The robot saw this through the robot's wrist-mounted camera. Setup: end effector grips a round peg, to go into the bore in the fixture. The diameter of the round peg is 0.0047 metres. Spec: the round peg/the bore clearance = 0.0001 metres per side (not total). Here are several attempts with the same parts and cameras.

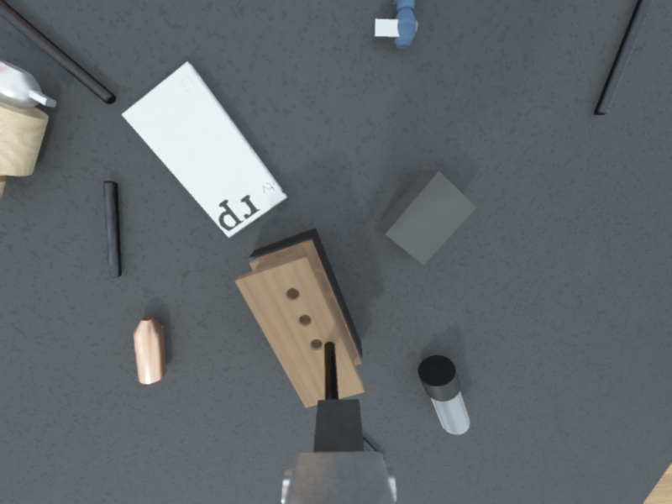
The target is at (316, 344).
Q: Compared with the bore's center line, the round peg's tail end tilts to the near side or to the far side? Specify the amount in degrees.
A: far side, 1 degree
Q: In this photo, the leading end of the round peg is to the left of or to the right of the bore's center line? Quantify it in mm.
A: right, 6 mm

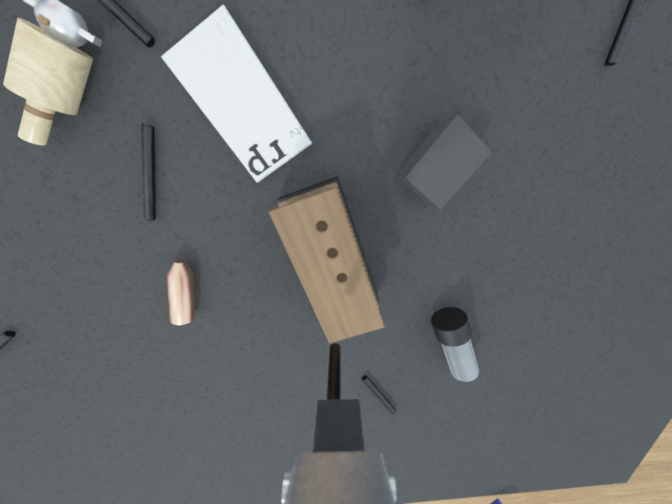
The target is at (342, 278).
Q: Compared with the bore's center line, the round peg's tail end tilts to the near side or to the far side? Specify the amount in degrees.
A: near side, 2 degrees
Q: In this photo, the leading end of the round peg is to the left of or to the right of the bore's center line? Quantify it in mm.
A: left, 3 mm

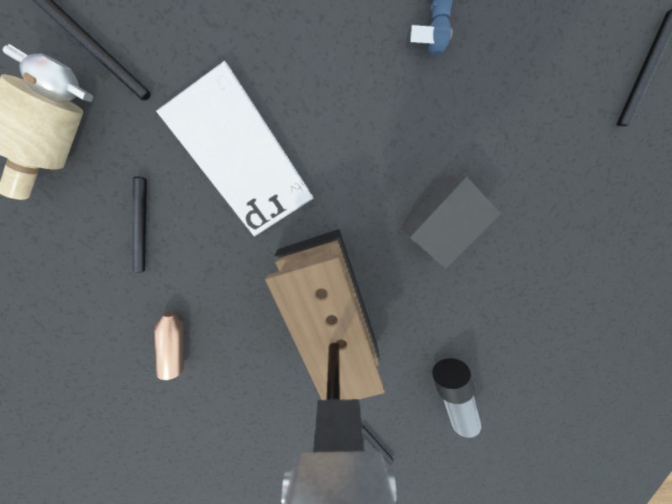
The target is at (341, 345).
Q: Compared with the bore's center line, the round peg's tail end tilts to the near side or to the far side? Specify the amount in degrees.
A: 0 degrees
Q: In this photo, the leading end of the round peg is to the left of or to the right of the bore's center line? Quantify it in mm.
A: left, 3 mm

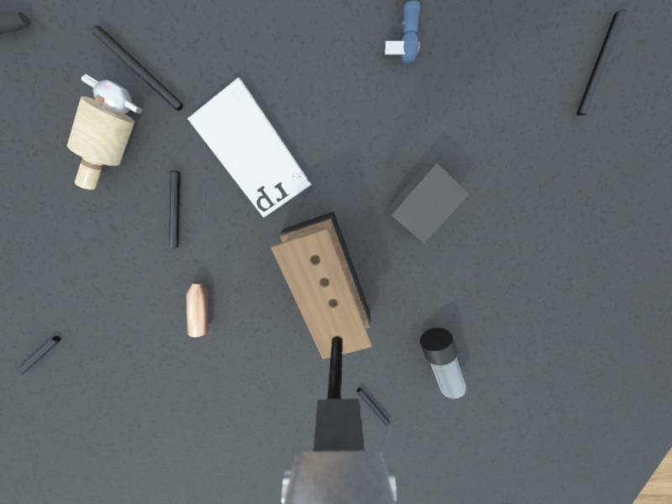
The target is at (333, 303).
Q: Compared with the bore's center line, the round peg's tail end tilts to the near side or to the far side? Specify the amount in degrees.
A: far side, 5 degrees
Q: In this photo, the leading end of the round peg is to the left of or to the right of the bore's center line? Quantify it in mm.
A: right, 4 mm

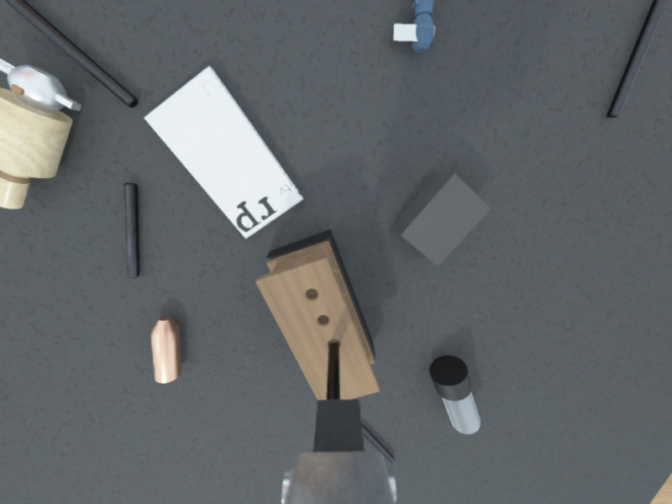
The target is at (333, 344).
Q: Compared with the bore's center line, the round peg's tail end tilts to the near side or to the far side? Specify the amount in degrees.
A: 0 degrees
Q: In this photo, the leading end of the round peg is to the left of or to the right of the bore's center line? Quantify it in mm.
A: 0 mm

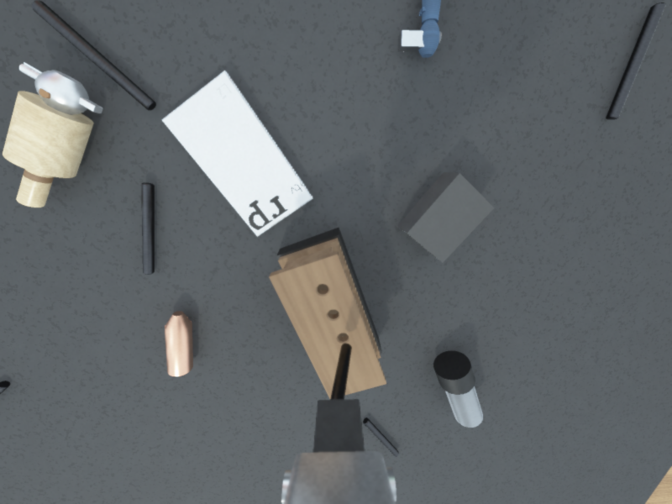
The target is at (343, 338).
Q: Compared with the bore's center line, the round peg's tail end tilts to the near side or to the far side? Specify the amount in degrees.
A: near side, 1 degree
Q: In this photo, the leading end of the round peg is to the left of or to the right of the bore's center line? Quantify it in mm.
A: right, 1 mm

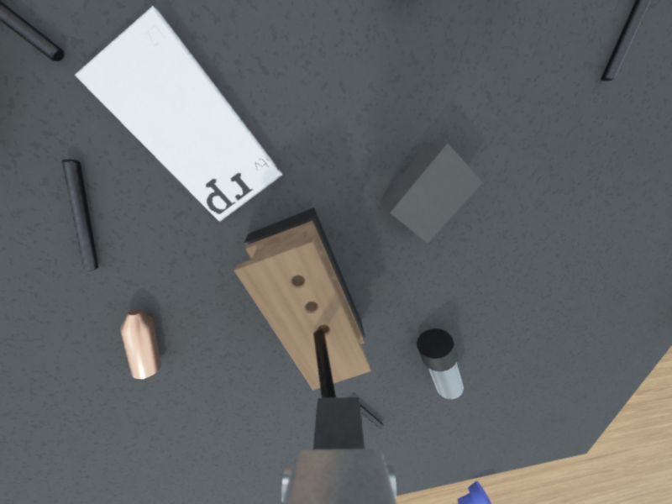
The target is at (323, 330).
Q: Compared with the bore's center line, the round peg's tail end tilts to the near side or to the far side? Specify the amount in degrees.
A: far side, 7 degrees
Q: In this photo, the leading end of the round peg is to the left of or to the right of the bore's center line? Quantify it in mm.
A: left, 2 mm

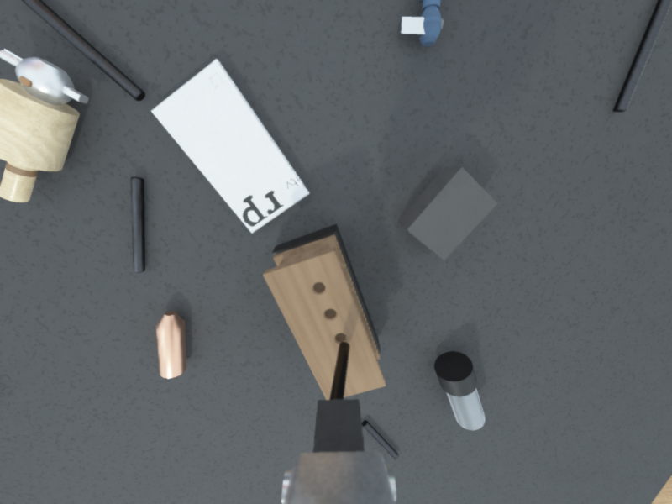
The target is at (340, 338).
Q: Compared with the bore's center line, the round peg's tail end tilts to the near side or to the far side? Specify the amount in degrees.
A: 0 degrees
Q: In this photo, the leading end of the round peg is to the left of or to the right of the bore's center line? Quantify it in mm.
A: right, 2 mm
